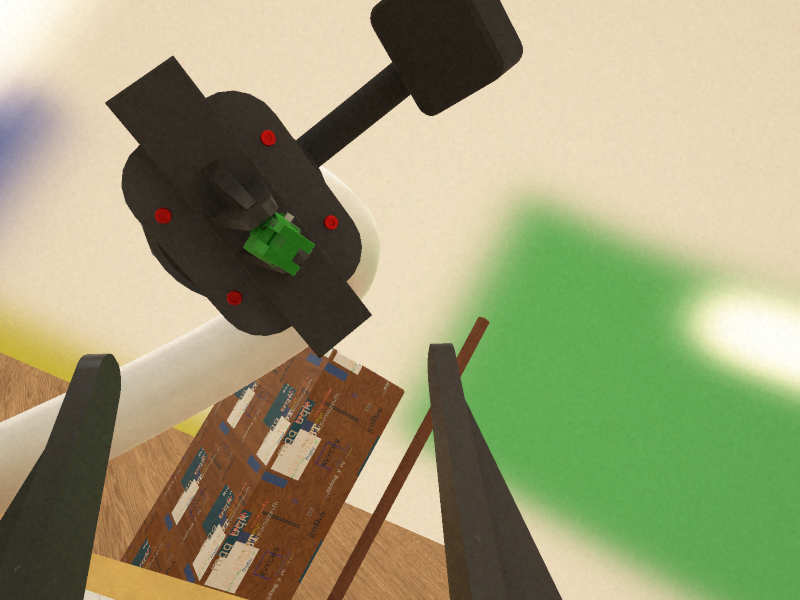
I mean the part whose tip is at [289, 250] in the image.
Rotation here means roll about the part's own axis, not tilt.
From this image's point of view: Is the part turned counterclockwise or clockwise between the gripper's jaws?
Counterclockwise

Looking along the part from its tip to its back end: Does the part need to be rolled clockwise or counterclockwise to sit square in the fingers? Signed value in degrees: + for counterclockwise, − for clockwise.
-18

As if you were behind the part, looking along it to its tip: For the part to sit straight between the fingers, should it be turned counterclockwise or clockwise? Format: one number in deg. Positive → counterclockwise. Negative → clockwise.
+18

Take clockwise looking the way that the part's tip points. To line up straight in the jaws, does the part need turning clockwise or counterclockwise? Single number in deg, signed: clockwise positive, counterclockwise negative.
-18
